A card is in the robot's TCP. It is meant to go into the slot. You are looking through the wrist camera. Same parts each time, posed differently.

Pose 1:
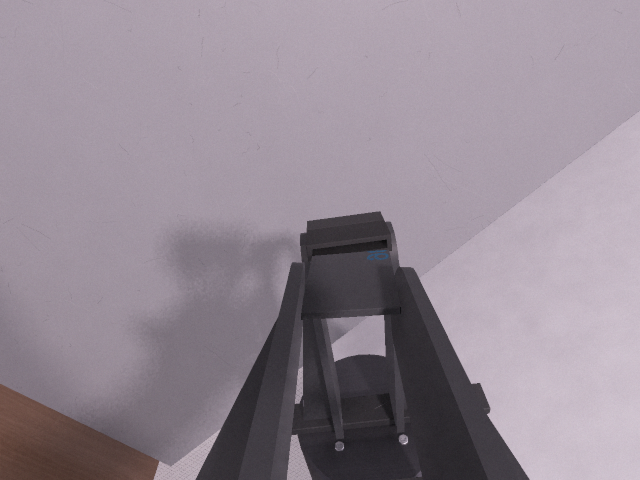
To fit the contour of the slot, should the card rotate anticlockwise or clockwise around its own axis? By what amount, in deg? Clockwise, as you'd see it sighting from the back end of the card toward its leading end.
Anticlockwise, 1°
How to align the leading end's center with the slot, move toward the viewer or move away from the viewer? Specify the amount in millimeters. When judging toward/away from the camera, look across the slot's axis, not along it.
0 mm
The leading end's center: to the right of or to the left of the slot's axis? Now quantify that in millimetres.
0 mm
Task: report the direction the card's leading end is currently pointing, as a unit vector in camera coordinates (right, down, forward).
[0.08, -0.40, 0.91]

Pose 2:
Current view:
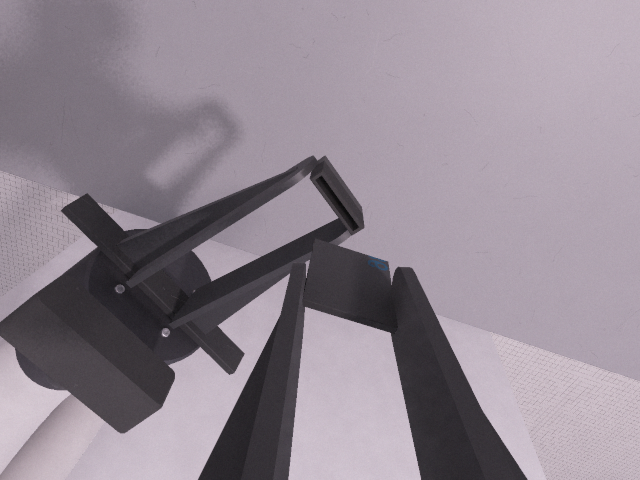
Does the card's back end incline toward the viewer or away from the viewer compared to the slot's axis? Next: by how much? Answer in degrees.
Away, 2°
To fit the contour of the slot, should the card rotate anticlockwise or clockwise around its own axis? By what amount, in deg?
Clockwise, 37°
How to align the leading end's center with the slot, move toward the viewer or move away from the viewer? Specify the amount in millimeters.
Toward, 6 mm
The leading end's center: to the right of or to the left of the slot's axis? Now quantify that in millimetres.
Right, 4 mm
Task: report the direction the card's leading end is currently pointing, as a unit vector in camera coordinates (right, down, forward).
[0.08, -0.46, 0.89]

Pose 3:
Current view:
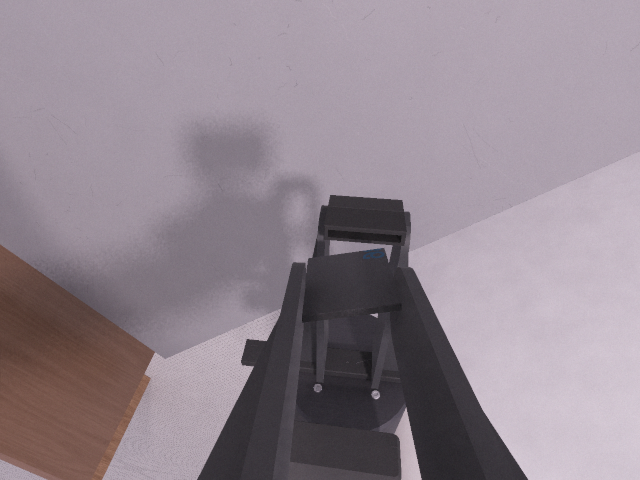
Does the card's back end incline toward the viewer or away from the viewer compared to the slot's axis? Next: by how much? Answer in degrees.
Toward, 10°
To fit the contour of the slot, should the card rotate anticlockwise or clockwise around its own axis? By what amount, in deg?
Clockwise, 12°
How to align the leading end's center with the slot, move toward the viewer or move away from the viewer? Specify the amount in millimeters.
0 mm
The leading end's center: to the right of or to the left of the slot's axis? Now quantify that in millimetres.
Left, 5 mm
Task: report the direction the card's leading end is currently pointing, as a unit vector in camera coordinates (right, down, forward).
[0.03, -0.39, 0.92]

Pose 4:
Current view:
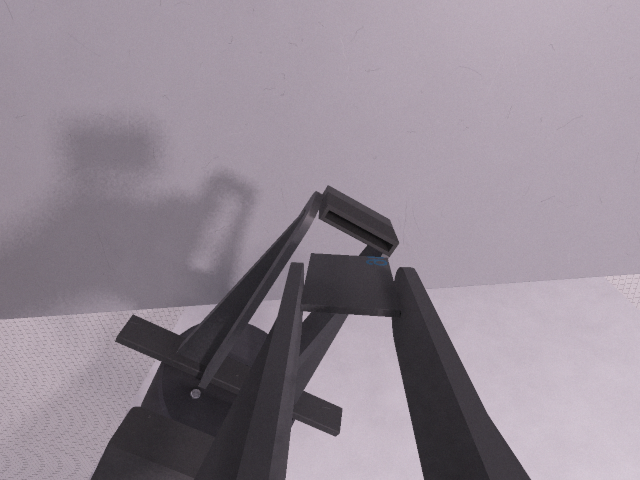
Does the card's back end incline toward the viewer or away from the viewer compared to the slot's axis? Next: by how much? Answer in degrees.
Toward, 3°
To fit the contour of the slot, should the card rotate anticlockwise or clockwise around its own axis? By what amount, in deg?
Clockwise, 27°
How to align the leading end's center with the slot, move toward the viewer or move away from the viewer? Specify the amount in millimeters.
Toward, 5 mm
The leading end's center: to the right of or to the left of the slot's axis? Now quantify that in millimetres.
Left, 5 mm
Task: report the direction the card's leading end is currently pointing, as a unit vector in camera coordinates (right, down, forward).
[0.06, -0.35, 0.93]

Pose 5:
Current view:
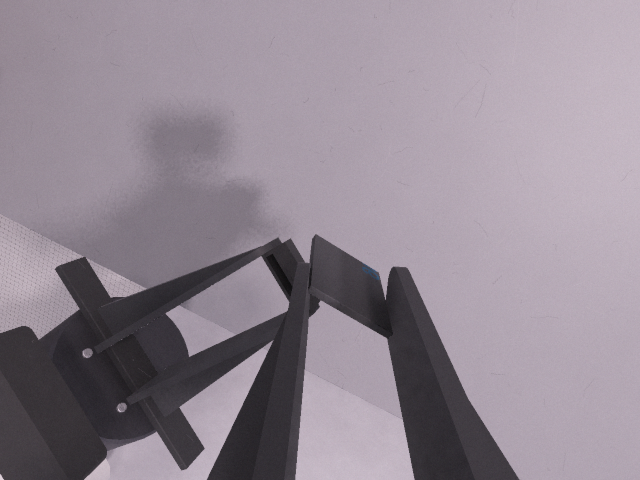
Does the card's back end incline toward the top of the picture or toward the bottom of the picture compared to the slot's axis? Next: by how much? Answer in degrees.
Down, 14°
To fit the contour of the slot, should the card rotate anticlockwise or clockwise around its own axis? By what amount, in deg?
Clockwise, 24°
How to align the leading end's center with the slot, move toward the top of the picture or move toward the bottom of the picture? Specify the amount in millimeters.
Down, 15 mm
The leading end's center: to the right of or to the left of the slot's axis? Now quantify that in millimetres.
Right, 24 mm
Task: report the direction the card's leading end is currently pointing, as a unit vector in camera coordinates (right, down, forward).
[0.03, -0.39, 0.92]

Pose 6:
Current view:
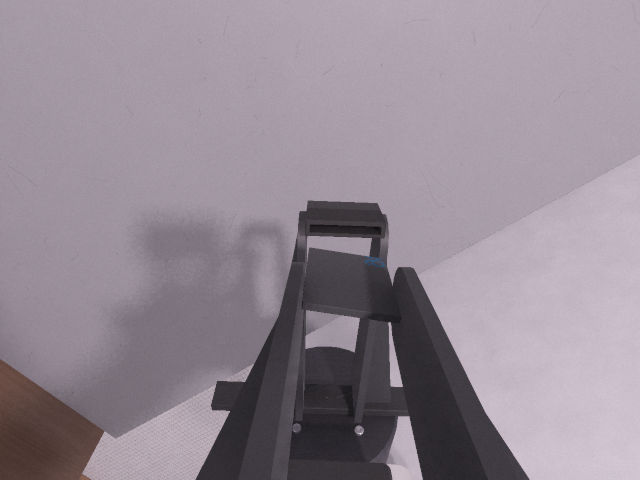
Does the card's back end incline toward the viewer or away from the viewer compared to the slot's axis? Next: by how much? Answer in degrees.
Away, 1°
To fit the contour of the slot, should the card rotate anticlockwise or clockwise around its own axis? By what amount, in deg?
Anticlockwise, 7°
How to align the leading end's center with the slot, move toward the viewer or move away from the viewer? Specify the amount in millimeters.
Toward, 3 mm
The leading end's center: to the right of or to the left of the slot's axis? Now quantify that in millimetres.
Left, 1 mm
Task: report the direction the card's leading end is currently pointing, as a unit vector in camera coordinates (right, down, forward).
[0.03, -0.39, 0.92]

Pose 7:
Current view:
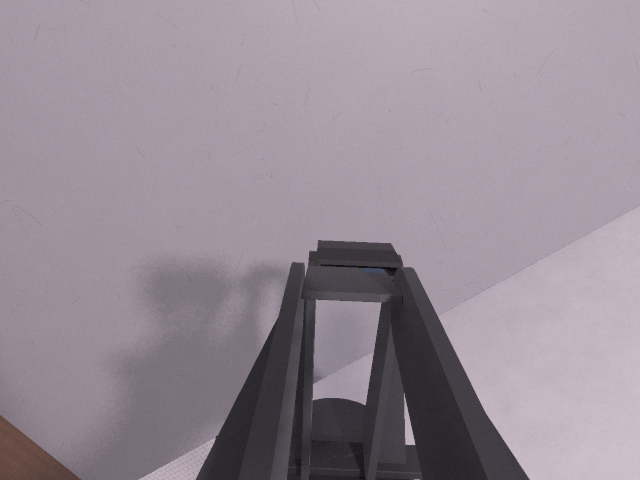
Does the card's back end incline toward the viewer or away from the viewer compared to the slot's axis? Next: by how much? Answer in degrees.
Toward, 8°
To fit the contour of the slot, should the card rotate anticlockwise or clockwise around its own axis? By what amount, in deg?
0°
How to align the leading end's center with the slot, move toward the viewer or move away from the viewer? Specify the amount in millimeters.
Away, 2 mm
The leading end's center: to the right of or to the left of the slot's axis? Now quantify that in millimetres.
Left, 4 mm
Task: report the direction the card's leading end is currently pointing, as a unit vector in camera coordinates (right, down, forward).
[0.02, -0.12, 0.99]

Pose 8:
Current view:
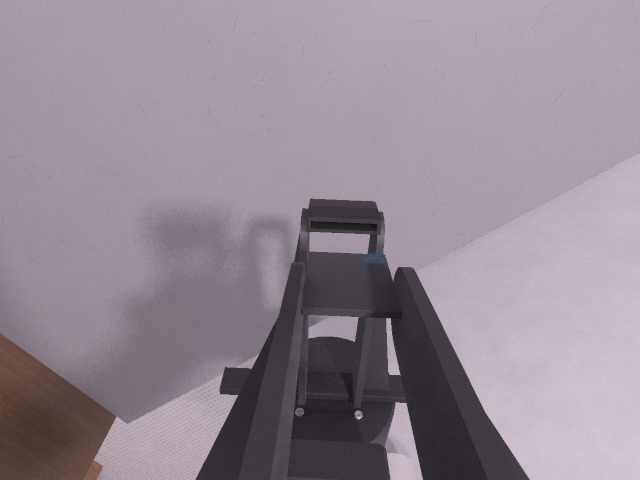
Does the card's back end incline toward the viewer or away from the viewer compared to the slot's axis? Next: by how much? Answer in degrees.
0°
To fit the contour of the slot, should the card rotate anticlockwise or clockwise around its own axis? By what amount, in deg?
0°
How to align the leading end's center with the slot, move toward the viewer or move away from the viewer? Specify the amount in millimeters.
0 mm
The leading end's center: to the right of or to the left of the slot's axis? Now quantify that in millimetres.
0 mm
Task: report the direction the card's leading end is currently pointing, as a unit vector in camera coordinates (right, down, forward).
[0.03, -0.39, 0.92]
